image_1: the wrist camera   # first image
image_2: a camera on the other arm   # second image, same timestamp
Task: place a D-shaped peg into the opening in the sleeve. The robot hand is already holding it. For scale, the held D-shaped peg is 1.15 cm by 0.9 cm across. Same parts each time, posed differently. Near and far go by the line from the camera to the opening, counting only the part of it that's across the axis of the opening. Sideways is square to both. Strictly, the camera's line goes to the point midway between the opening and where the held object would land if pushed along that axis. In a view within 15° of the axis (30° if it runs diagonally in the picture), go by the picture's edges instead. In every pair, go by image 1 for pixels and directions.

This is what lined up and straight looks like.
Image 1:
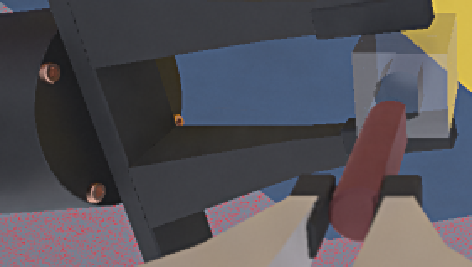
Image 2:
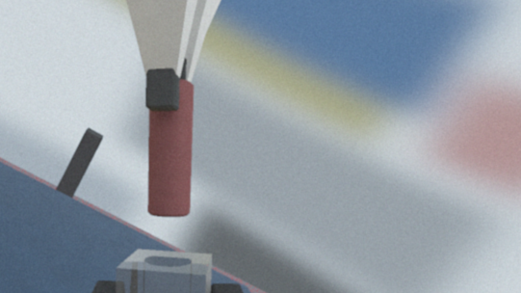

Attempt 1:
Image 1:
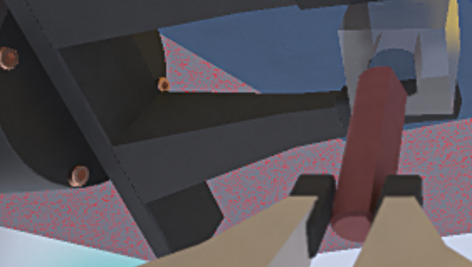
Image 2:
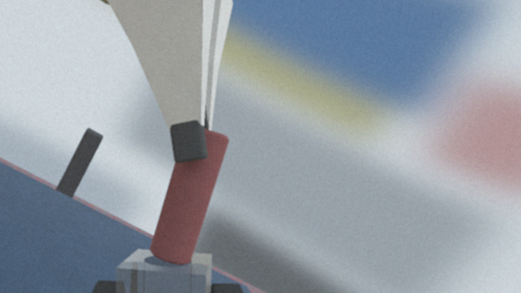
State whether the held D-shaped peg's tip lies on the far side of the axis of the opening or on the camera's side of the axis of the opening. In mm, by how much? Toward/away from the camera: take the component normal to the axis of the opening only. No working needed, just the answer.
far side, 1.5 mm
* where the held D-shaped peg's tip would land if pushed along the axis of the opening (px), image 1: [386, 76]

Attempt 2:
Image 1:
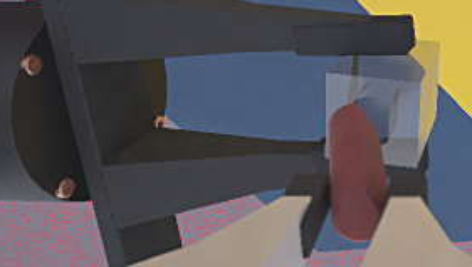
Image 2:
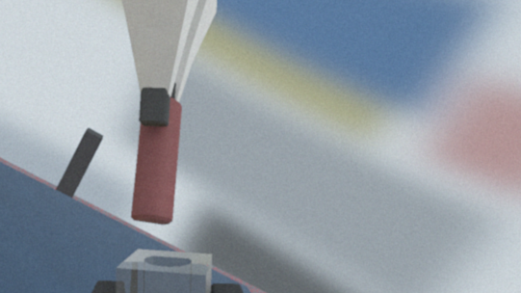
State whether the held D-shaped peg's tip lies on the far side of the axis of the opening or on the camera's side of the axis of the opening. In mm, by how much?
camera's side, 3.5 mm
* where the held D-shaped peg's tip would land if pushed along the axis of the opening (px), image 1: [367, 103]

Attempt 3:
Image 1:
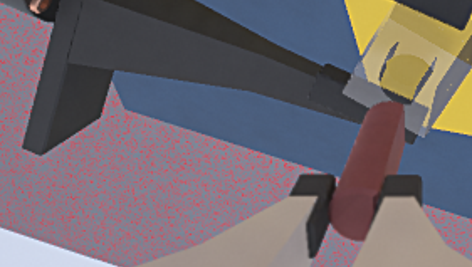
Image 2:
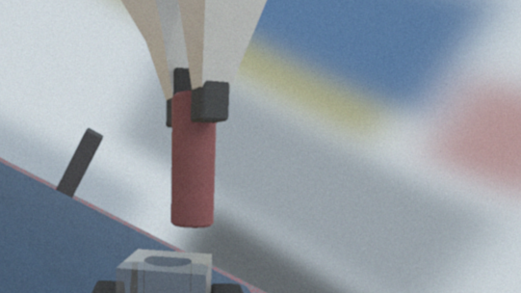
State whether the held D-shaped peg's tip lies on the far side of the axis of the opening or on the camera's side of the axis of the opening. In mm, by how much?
far side, 6.3 mm
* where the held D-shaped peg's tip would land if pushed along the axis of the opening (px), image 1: [397, 101]
